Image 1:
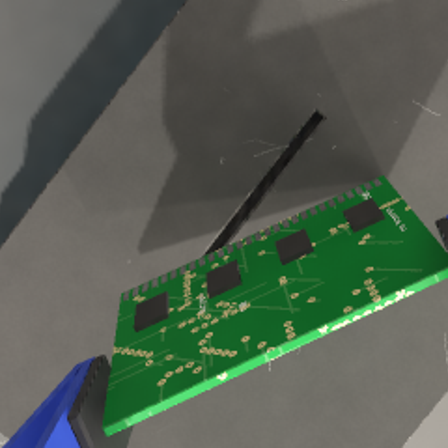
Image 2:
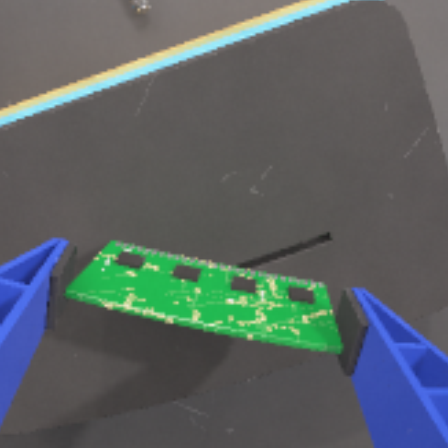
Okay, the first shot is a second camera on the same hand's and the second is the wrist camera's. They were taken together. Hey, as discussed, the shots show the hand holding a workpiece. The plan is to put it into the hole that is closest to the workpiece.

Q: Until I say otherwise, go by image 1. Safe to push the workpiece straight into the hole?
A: No. Swing the workpiece's back end 8° left, pivoting on its leading end. Turn it 30° counterclockwise, as seen from its back end. Move the workpiece 5 mm left and 1 mm toward the camera. Then slide it straight in.

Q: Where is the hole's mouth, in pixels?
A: (234, 224)

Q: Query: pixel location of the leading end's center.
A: (255, 236)

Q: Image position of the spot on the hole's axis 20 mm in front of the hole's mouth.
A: (227, 264)

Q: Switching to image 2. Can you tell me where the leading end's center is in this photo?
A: (217, 266)

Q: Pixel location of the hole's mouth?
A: (228, 272)

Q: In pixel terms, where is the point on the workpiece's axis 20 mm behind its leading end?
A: (210, 291)

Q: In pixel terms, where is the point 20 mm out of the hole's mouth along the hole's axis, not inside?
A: (231, 306)

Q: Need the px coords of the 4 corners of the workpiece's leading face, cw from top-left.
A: (115, 240), (321, 282), (319, 287), (114, 246)

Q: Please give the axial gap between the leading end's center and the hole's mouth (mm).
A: 3 mm

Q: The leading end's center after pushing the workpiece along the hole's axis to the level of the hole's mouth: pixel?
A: (217, 261)

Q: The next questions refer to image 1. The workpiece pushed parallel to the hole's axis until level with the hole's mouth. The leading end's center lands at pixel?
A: (256, 230)
